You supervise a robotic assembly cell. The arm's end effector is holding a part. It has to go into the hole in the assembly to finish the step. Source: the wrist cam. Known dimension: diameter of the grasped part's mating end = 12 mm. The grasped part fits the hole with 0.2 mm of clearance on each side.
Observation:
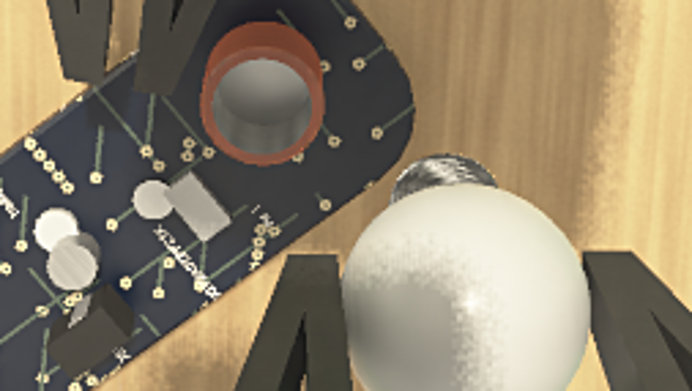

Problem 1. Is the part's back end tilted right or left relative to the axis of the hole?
Left
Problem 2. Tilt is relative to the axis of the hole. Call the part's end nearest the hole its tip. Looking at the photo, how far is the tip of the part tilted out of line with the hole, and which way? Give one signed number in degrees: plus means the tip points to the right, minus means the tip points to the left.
2°
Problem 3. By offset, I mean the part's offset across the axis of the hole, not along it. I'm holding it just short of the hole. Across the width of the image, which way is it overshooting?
To the right.
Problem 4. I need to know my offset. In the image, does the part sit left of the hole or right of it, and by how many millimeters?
Right of it, 19.6 mm
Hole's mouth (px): [262, 107]
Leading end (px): [445, 204]
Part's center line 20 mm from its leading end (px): [458, 283]
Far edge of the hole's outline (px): [267, 154]
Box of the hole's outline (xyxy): [212, 59, 312, 154]
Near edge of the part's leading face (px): [441, 151]
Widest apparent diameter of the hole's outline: 100 px
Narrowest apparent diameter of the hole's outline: 95 px
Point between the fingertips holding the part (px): [458, 274]
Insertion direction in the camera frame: [0.01, -0.24, 0.97]
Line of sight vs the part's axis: 21 degrees
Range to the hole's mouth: 20.6 cm
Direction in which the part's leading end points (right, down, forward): [0.04, -0.25, 0.97]
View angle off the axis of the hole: 17 degrees
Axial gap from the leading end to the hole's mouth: 36.5 mm
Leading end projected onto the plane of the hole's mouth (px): [419, 100]
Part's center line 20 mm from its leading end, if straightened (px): [464, 282]
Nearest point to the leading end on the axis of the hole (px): [255, 212]
